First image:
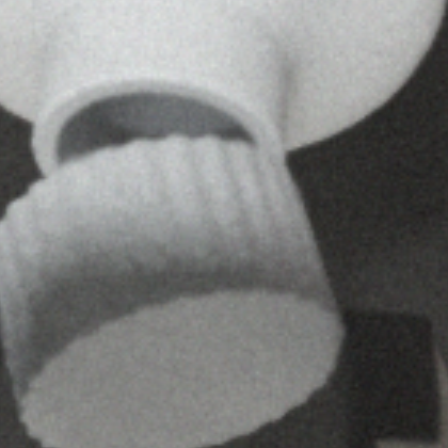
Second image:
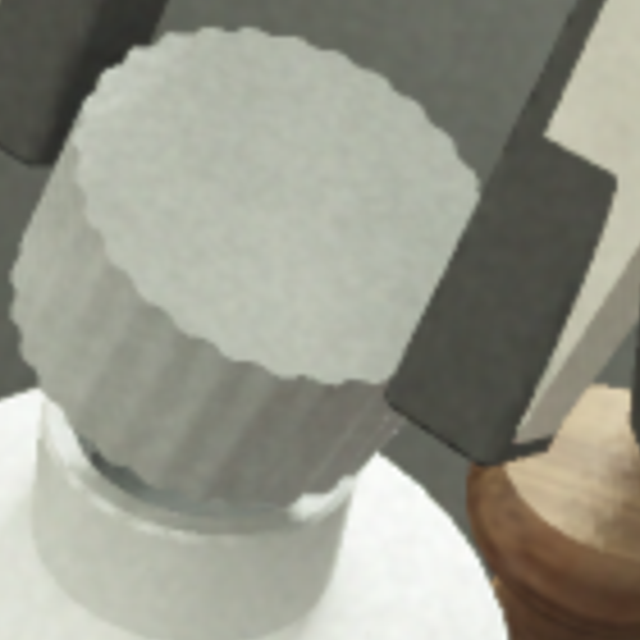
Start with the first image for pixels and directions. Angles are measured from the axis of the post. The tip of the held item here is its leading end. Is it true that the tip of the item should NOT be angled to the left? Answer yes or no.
yes

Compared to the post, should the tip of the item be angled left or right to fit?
Right.

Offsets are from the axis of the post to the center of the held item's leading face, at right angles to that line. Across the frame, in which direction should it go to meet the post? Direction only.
right

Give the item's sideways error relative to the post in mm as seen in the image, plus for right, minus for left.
-0.6 mm

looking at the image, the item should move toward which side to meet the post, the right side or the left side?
the right side
